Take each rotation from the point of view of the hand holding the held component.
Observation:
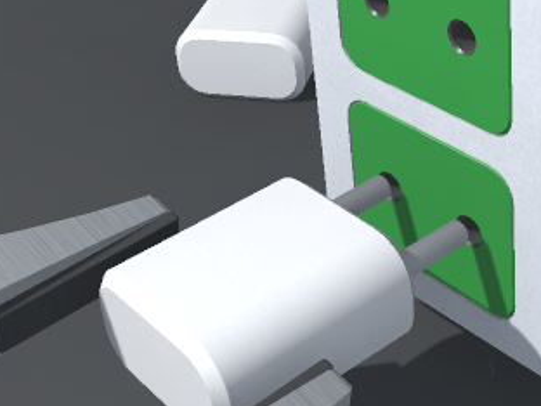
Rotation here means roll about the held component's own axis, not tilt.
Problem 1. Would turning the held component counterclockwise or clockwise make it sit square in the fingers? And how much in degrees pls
14° clockwise
